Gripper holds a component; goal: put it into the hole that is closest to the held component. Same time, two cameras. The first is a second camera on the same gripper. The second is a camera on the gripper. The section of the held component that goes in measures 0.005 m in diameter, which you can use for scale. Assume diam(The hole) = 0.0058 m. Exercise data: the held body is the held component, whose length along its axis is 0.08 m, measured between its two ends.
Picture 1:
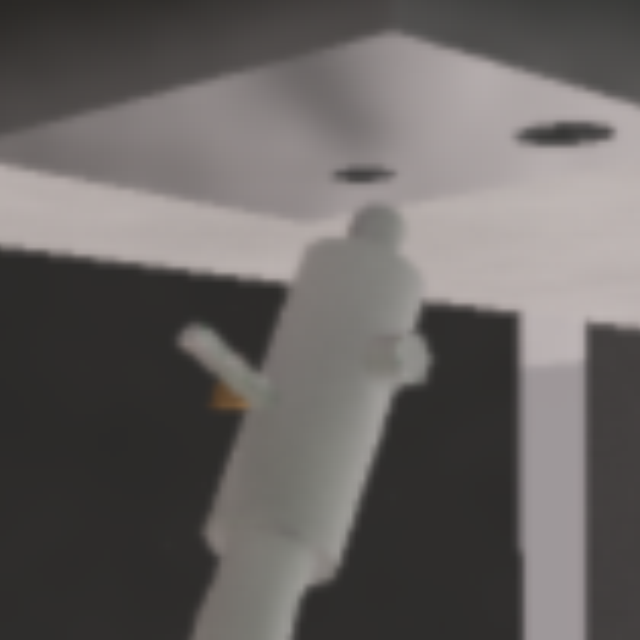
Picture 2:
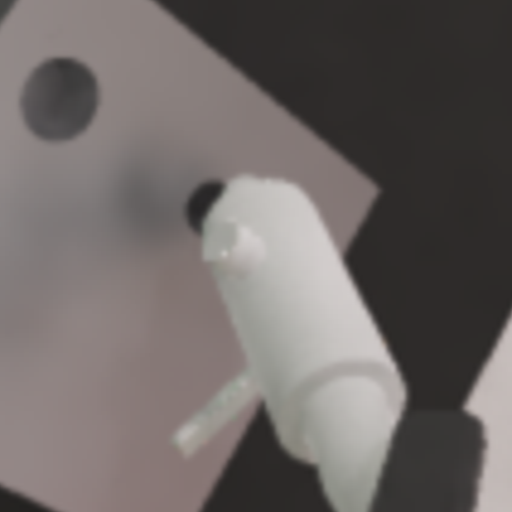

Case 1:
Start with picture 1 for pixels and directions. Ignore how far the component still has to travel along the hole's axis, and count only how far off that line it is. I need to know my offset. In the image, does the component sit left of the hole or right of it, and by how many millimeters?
Right of it, 1.6 mm
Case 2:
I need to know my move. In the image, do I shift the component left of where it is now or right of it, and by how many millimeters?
Left of it, 1.6 mm
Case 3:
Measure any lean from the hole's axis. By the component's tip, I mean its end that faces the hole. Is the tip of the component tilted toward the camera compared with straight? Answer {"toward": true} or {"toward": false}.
{"toward": false}
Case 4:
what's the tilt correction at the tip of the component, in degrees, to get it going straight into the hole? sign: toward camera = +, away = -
+25°
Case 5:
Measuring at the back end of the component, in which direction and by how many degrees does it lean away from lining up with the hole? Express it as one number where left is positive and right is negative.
+16°
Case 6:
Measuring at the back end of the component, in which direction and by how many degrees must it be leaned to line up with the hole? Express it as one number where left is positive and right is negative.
-16°
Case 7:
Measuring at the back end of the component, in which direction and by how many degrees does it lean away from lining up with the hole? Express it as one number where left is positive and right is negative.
+16°
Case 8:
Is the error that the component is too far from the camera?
Yes
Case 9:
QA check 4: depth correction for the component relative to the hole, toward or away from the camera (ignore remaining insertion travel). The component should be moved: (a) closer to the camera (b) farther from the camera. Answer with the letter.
a
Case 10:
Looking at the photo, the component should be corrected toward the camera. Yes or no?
Yes
